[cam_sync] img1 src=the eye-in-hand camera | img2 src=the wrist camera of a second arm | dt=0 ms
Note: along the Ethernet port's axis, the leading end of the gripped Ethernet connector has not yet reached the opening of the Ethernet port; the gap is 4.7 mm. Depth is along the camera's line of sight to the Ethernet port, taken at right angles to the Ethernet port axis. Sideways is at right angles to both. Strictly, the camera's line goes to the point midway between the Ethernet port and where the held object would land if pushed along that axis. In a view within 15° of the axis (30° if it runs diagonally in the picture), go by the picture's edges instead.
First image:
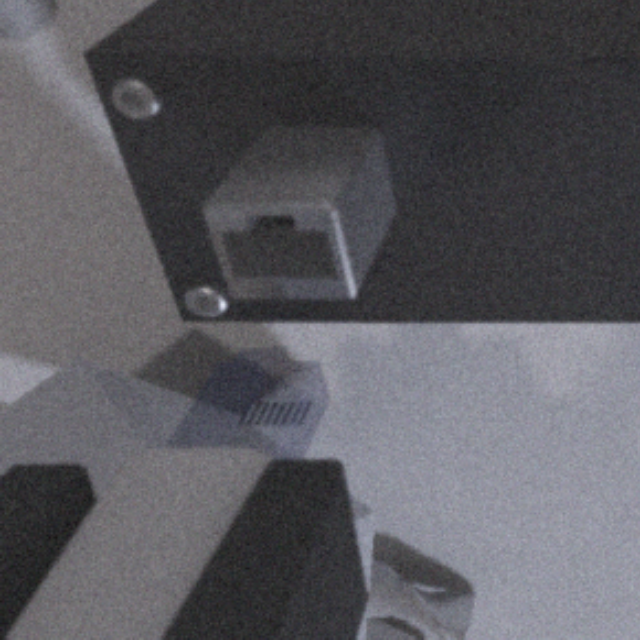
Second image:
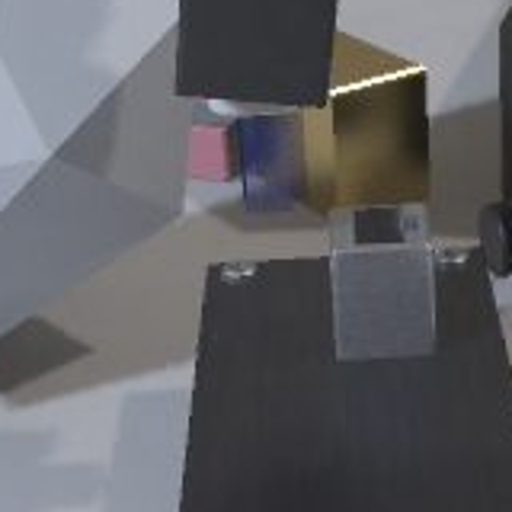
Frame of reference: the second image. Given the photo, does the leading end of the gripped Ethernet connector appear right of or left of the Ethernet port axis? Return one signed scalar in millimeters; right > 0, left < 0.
-15.0
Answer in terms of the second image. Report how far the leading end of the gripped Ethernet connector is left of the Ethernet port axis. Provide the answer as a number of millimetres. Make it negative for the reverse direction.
+15.0
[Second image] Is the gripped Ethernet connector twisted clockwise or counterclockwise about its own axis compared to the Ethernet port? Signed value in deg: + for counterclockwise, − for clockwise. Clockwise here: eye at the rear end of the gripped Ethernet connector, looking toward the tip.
+1
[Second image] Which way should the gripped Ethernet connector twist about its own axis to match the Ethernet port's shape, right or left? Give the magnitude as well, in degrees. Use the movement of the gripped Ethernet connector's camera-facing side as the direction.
left, 1°
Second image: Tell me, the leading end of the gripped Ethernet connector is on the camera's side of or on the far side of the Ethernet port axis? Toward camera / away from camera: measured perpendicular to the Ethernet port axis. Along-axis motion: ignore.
far side
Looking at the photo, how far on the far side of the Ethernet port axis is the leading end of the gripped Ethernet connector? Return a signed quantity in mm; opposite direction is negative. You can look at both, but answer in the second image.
+2.1
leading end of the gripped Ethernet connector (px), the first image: [276, 379]
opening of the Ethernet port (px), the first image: [280, 255]
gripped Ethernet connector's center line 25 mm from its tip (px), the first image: [167, 581]
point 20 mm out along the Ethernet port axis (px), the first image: [195, 388]
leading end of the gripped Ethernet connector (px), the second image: [269, 196]
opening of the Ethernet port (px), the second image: [378, 225]
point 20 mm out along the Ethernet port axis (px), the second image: [371, 91]
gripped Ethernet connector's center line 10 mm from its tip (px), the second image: [263, 129]
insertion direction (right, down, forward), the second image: [0.04, 0.90, 0.43]
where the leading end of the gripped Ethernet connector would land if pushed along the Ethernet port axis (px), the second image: [271, 226]
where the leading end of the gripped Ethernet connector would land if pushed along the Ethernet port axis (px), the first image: [291, 350]
